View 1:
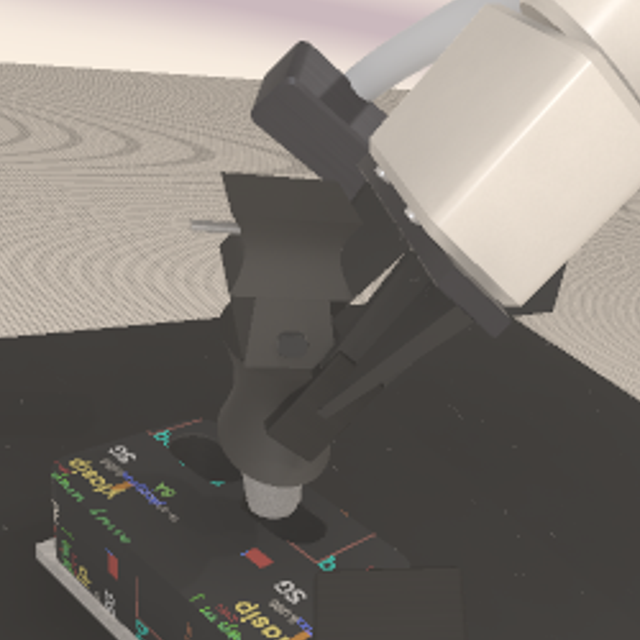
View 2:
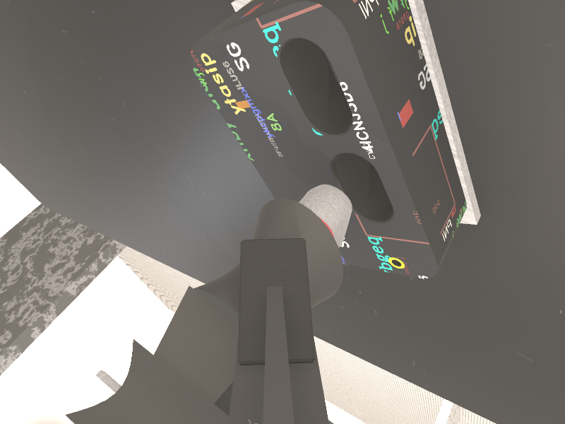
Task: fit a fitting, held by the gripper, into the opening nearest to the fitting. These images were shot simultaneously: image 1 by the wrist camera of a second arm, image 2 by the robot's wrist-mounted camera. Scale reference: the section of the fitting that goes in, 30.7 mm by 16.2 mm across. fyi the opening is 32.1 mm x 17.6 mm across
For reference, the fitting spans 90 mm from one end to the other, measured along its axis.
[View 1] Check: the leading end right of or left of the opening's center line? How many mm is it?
left, 5 mm

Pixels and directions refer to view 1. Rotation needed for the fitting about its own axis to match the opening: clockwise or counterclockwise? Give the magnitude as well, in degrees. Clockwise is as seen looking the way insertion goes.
counterclockwise, 33°

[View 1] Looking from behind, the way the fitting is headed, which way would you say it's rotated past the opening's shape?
Clockwise.

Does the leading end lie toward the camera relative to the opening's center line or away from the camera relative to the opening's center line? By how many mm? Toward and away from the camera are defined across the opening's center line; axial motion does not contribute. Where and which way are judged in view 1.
toward, 5 mm

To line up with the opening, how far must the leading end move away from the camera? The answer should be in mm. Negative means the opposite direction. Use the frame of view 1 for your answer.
+5

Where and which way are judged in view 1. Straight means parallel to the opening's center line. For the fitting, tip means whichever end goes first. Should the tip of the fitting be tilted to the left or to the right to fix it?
The tip should be tilted to the left.

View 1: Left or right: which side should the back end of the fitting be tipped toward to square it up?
Right
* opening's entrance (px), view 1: (283, 514)
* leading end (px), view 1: (269, 493)
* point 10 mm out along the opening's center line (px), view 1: (286, 488)
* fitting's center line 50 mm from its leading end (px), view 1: (279, 343)
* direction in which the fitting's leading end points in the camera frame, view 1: [-0.14, 0.81, 0.56]
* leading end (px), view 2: (331, 210)
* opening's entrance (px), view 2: (362, 190)
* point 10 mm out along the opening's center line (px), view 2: (348, 210)
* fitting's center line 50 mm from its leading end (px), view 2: (243, 329)
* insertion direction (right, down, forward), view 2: [0.54, -0.70, 0.47]
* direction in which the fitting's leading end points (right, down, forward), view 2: [0.57, -0.68, 0.47]
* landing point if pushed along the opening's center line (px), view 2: (345, 189)
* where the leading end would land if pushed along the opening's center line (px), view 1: (266, 521)
